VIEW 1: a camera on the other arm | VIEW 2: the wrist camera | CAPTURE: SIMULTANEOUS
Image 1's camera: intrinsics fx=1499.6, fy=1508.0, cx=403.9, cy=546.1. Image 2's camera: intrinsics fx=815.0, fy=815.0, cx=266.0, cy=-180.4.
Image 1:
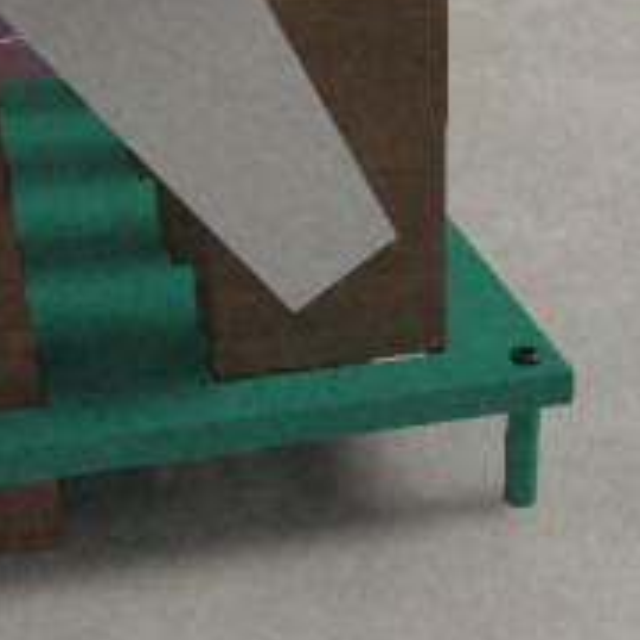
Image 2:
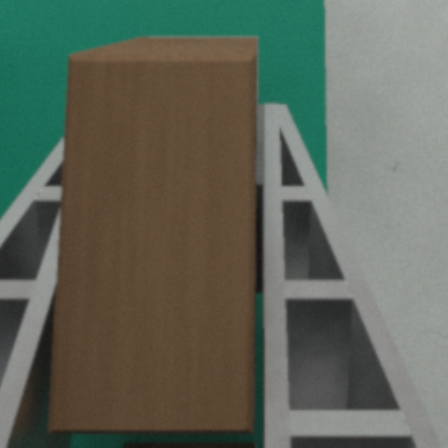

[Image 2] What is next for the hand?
It's lined up and straight, so guide it straight in.
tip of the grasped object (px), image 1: [319, 338]
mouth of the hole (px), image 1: [317, 339]
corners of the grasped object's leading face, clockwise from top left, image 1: [202, 327], [408, 301], [440, 350], [222, 379]
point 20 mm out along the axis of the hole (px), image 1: [311, 209]
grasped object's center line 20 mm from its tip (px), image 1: [313, 208]
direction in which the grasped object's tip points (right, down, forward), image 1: [0.01, 0.83, 0.55]
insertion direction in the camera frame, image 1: [0.01, 0.83, 0.55]
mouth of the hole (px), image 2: [196, 148]
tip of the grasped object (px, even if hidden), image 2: [196, 147]
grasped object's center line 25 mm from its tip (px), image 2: [182, 179]
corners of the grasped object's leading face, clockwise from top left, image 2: [144, 40], [253, 41], [252, 259], [136, 259]
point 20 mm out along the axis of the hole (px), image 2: [184, 174]
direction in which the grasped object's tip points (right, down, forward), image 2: [-0.01, 0.22, 0.97]
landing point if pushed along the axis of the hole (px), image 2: [196, 146]
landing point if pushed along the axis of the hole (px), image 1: [319, 339]
